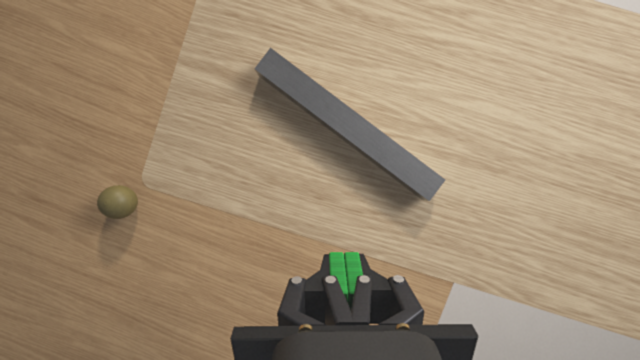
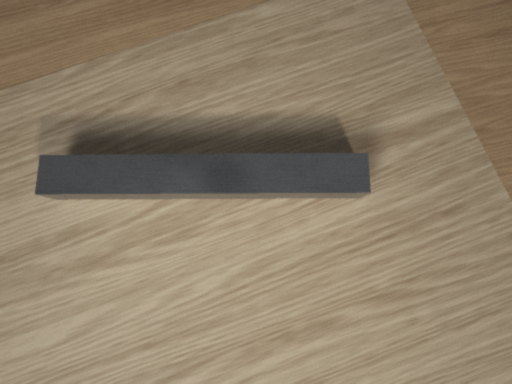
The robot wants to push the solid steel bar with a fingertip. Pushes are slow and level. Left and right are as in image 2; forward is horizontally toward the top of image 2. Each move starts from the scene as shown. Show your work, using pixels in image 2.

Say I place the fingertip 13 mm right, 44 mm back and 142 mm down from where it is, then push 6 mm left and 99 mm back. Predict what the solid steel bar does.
Center of mass: (204, 177)
Path: (153, 111) to (134, 254)
Looking along the push, its line passes 41 mm right of the center of mass.
Pushing on the right turns it counterclockwise.
Answer: It slides, and turns counterclockwise by about 35° (seen from above).

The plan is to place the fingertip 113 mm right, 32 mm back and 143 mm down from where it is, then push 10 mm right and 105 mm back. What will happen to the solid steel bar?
Center of mass: (204, 177)
Path: (294, 95) to (313, 243)
Looking along the push, its line passes 68 mm left of the center of mass.
Pushing on the left turns it clockwise.
Answer: It slides, and turns clockwise by about 30° (seen from above).

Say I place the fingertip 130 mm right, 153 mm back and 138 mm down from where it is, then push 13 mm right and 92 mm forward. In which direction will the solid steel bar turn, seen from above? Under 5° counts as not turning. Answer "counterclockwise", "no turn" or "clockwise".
Center of mass: (204, 177)
Path: (324, 270) to (338, 131)
Looking along the push, its line passes 86 mm right of the center of mass.
Pushing on the right turns it counterclockwise.
Answer: counterclockwise
